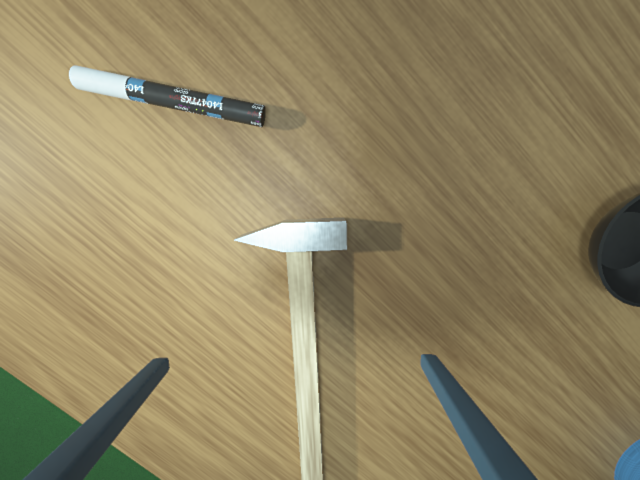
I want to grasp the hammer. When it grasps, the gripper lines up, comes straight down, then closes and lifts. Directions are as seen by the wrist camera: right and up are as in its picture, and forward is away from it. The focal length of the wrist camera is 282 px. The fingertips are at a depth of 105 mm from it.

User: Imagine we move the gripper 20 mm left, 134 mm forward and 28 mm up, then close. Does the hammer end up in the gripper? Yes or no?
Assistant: Yes
